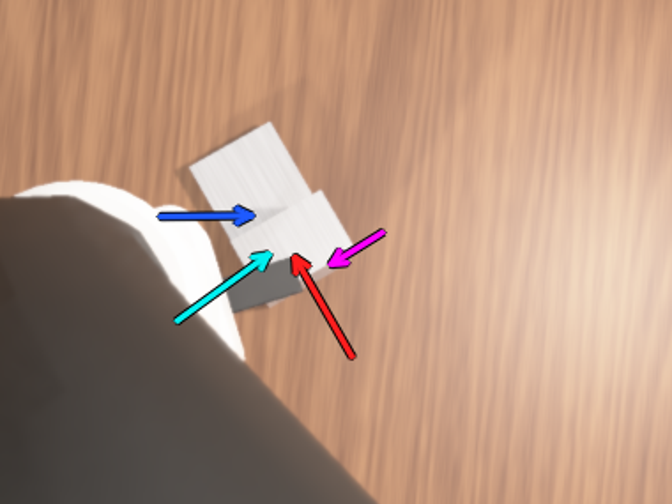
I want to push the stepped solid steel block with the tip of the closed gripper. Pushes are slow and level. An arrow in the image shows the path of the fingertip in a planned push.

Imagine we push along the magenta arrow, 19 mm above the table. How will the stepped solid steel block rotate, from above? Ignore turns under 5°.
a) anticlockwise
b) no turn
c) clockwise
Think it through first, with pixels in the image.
The push goes from (382, 232) to (331, 264).
In the image, it goes mostly left.
The center of mass is at (283, 236).
The push's line passes below the center of mass.
Pushing left, below the center of mass, turns it clockwise.
Answer: c
